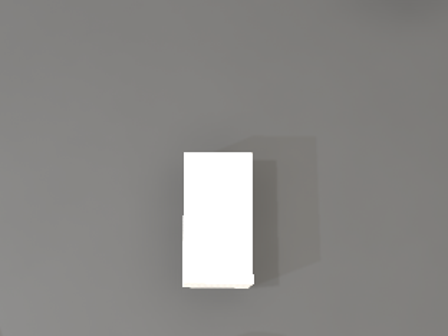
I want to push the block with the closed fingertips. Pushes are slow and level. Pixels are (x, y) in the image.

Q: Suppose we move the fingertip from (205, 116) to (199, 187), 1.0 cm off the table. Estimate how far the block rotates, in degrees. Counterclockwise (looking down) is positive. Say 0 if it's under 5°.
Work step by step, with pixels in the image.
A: In the image, it goes mostly down.
The center of mass is at (216, 220).
The push's line passes left of the center of mass.
Pushing down, left of the center of mass, turns it counterclockwise.
Answer: 6
